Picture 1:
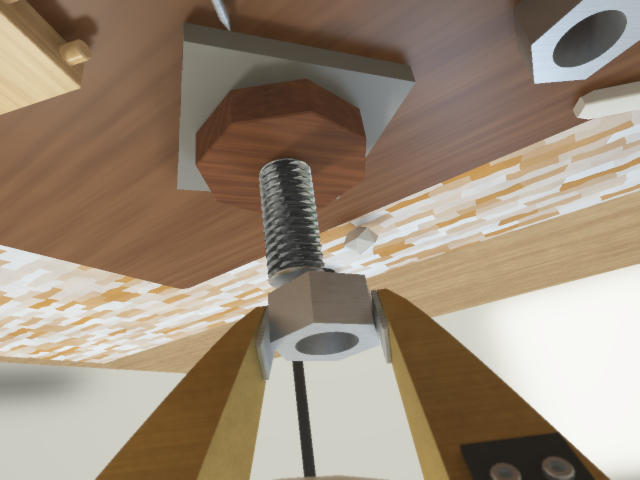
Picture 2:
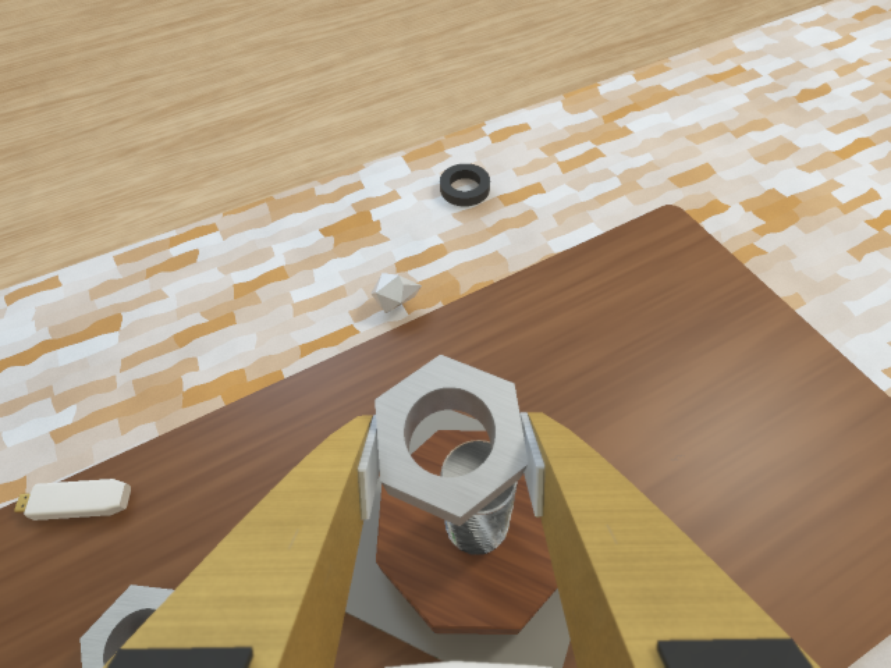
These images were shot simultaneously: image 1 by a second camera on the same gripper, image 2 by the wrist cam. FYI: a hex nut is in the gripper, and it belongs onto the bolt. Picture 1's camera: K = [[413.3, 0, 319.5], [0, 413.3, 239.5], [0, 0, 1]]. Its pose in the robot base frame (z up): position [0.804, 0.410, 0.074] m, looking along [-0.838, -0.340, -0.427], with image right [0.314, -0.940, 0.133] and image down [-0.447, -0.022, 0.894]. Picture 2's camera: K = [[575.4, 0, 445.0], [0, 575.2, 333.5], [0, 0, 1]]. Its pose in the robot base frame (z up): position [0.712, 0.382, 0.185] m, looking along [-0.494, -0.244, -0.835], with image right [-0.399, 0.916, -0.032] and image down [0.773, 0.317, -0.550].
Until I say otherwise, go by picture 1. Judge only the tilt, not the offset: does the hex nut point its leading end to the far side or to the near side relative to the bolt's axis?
far side
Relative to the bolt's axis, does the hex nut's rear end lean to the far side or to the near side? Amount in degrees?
near side, 8 degrees
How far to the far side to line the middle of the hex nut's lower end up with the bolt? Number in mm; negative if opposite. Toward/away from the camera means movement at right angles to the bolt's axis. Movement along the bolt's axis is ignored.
-5.4
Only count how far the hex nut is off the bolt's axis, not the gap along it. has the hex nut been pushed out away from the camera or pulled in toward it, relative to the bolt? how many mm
pushed out away from the camera, 5.4 mm
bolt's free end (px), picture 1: (297, 280)
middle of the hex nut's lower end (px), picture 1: (321, 295)
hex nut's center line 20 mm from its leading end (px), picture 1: (327, 343)
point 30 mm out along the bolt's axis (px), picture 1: (306, 356)
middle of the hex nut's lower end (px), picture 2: (450, 449)
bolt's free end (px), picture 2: (479, 475)
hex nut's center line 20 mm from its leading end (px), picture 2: (449, 431)
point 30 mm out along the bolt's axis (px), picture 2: (481, 434)
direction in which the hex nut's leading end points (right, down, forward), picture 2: [0.01, 0.42, 0.91]
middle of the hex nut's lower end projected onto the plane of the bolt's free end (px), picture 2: (450, 456)
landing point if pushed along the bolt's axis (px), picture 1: (319, 282)
